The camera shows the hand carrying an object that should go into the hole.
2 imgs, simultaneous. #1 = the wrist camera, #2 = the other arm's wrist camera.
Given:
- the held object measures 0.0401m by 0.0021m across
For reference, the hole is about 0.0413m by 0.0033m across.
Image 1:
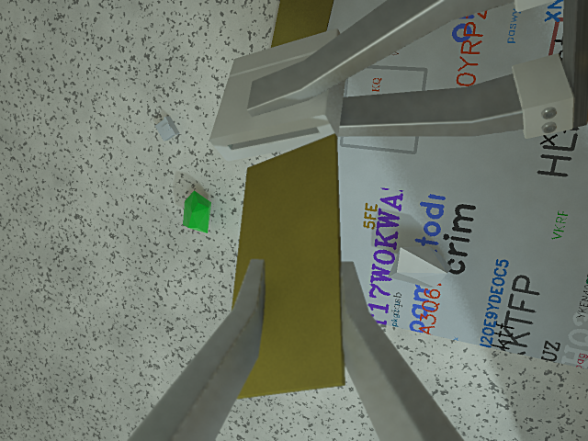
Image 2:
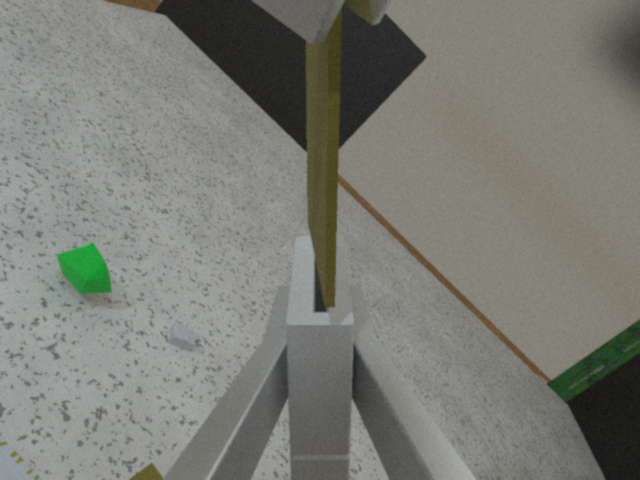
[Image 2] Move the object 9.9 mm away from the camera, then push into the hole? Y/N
No. Swing the object's back end 7° away from the camera, pivoting on its leading end. Twist it 7° clockwise, as seen from its back end. Then make that move, and guide it straight in.

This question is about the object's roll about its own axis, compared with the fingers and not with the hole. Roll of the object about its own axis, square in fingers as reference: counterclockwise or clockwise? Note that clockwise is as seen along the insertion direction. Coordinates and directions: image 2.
Counterclockwise
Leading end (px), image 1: x=290, y=152
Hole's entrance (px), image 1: x=271, y=139
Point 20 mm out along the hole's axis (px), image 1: x=262, y=179
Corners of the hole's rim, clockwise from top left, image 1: x=227, y=146, x=316, y=127, x=319, y=133, x=231, y=150
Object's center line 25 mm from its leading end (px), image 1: x=287, y=204
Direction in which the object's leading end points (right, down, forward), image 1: [0.03, -0.83, 0.56]
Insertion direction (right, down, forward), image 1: [0.14, -0.85, 0.51]
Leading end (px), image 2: x=319, y=258
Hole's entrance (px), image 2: x=319, y=272
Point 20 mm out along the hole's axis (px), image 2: x=319, y=201
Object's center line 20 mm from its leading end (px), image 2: x=319, y=183
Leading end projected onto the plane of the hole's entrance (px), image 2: x=319, y=289
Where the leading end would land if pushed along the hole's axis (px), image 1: x=293, y=135

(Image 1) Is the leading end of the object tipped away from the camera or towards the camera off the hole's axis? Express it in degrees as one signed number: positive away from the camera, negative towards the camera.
4
